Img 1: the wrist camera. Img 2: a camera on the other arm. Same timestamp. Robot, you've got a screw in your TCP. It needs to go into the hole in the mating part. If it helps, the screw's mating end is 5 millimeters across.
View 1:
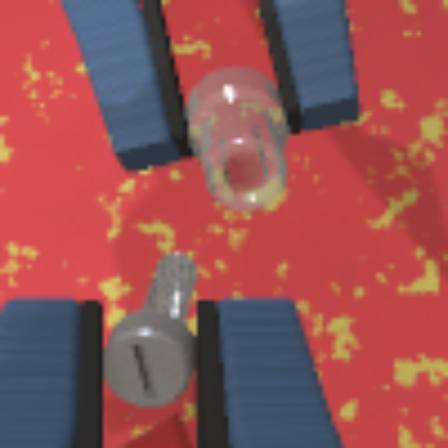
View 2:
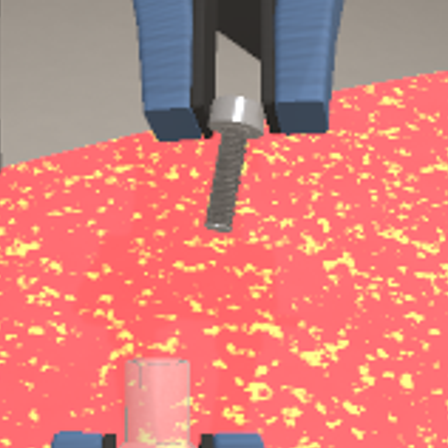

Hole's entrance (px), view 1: (247, 176)
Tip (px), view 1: (177, 270)
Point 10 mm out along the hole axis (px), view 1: (253, 210)
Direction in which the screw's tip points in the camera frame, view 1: [0.19, -0.48, 0.85]
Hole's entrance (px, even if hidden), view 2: (157, 361)
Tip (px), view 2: (217, 229)
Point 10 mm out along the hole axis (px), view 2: (158, 301)
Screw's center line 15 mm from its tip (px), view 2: (233, 145)
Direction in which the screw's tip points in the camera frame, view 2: [-0.18, 0.98, 0.03]
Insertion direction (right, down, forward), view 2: [-0.01, 1.00, -0.01]
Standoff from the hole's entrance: 22.3 mm
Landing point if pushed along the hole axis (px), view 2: (218, 361)
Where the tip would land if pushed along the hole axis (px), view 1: (171, 190)

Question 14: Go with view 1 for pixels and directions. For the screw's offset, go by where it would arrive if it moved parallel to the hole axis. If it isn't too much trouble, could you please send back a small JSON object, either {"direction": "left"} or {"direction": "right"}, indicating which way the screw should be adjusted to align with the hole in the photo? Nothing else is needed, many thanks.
{"direction": "right"}

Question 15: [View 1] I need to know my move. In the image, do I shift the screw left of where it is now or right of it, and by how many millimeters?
Right of it, 9.9 mm

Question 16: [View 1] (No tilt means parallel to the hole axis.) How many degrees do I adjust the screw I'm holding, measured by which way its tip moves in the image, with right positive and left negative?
-10.4°

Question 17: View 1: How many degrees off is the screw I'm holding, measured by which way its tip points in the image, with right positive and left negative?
10.4°

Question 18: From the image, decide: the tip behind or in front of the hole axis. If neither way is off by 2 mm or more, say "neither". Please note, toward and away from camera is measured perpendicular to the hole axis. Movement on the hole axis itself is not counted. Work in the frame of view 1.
neither

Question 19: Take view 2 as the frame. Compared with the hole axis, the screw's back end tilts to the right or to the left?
Right

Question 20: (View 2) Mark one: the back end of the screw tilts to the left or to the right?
right
